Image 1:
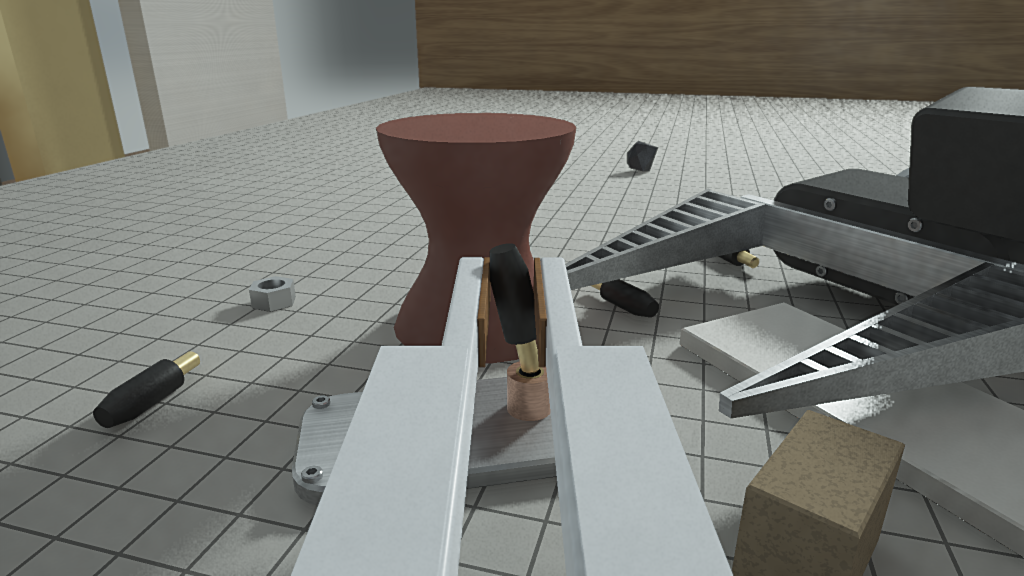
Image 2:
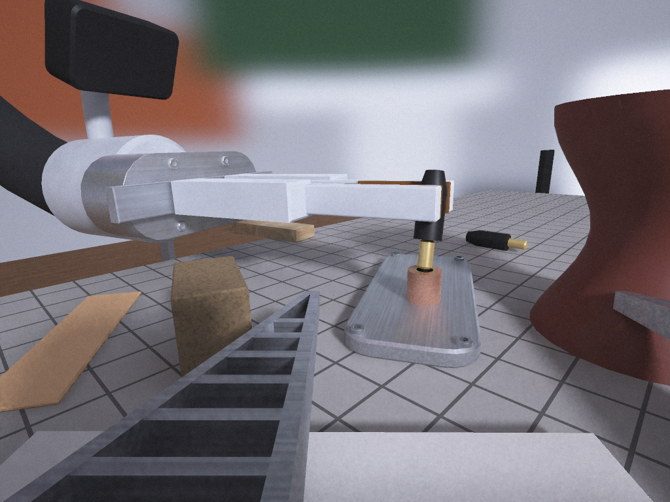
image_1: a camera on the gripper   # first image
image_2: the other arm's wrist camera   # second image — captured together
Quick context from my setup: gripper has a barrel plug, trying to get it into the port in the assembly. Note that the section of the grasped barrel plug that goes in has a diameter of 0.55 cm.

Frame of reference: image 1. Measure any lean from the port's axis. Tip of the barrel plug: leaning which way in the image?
Right
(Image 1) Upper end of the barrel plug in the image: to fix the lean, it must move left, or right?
right
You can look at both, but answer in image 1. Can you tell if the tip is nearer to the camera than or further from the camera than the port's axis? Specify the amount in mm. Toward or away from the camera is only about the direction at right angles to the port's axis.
0 mm
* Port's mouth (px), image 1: [529, 371]
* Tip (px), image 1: [531, 369]
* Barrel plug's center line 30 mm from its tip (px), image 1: [508, 271]
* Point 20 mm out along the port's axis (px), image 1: [530, 305]
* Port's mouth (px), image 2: [424, 269]
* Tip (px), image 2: [424, 268]
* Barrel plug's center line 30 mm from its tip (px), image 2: [433, 188]
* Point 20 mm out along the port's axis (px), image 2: [427, 217]
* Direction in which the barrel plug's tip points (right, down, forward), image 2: [-0.09, 0.99, 0.08]
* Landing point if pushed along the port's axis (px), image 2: [424, 270]
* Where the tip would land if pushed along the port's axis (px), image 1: [531, 371]
